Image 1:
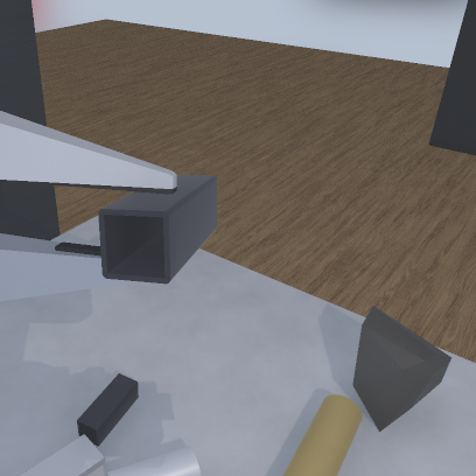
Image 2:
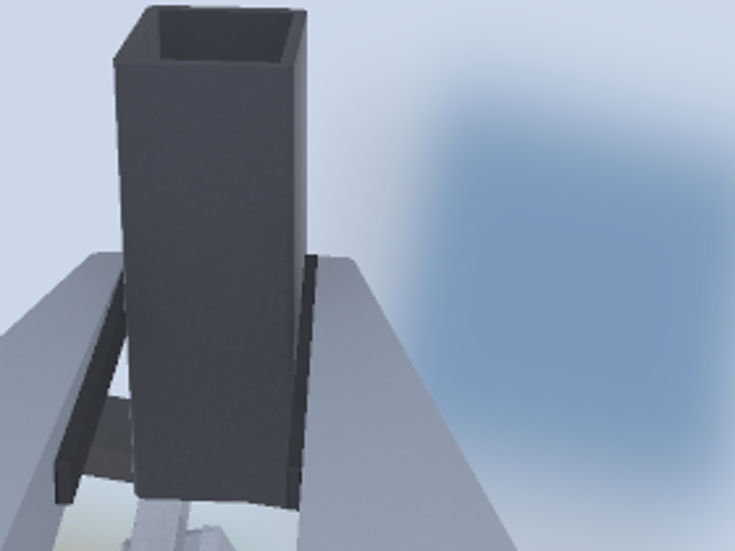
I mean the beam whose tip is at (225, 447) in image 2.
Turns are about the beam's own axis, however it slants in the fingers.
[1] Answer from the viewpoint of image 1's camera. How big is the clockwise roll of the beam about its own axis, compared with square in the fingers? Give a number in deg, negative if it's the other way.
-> -2.4

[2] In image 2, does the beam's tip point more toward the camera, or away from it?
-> Away
